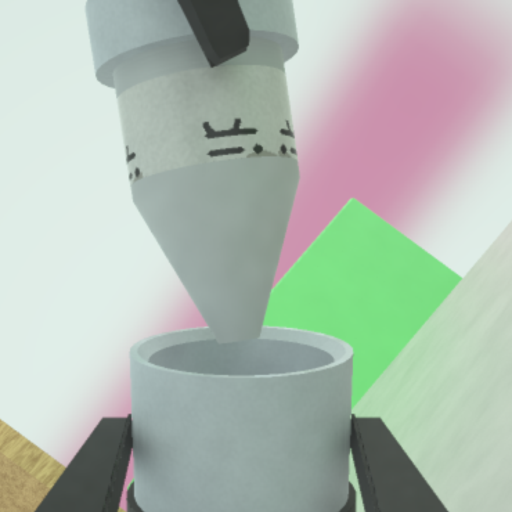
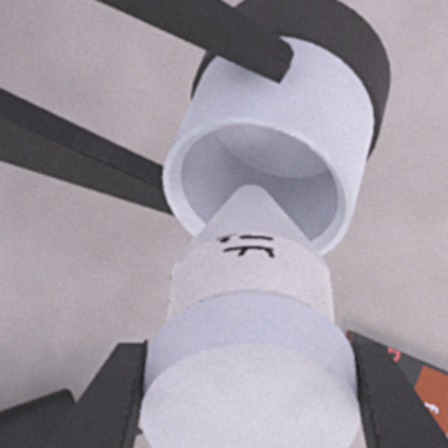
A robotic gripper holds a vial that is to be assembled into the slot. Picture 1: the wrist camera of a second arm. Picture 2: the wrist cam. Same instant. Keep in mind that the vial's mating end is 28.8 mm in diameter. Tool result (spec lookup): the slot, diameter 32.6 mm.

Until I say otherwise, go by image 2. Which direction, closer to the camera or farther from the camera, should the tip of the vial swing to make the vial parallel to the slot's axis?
closer
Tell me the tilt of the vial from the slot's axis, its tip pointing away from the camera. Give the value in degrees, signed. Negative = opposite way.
8.6
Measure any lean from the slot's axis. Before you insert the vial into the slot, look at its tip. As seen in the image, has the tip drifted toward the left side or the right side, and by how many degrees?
The left side, 11.2 degrees
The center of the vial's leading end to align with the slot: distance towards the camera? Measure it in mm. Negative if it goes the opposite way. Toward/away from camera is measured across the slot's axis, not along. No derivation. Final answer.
-0.4
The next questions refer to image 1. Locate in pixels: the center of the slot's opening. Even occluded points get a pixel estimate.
(241, 348)
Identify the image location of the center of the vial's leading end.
(239, 340)
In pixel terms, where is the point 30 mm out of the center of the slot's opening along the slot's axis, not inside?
(241, 172)
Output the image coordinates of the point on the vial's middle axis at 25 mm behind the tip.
(217, 195)
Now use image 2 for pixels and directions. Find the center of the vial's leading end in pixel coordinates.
(250, 199)
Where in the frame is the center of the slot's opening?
(256, 197)
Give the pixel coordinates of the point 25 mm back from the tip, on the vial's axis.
(250, 283)
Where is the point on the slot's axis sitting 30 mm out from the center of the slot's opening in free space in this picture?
(219, 306)
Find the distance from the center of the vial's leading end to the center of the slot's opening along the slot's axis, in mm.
1.6
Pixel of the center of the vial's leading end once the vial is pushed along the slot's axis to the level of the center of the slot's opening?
(252, 194)
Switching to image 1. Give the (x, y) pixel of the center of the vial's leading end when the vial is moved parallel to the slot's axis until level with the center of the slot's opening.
(239, 349)
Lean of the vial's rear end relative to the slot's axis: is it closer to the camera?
no
